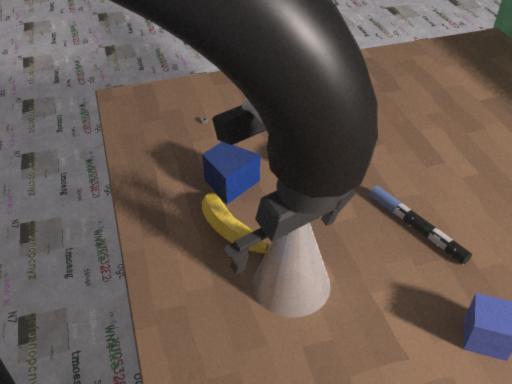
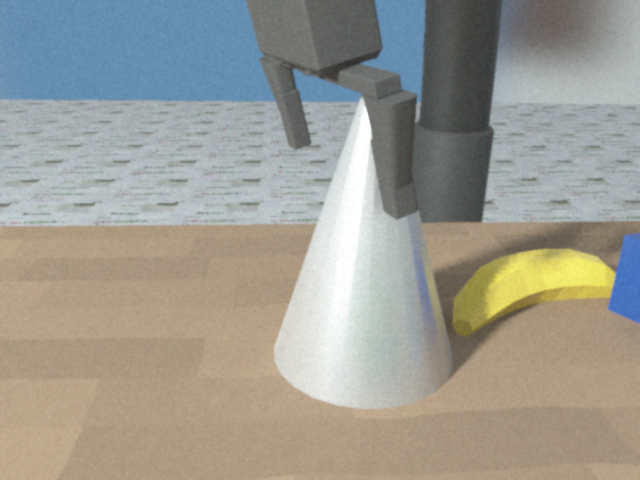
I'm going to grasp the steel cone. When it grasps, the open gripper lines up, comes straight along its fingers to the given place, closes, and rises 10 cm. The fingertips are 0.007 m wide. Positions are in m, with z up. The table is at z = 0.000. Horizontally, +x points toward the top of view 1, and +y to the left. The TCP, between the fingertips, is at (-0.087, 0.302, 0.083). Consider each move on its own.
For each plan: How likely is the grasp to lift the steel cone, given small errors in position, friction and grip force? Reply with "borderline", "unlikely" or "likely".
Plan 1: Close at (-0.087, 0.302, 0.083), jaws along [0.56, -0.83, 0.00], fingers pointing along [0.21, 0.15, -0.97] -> borderline
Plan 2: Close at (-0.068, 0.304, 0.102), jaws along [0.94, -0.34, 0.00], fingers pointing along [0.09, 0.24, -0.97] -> unlikely
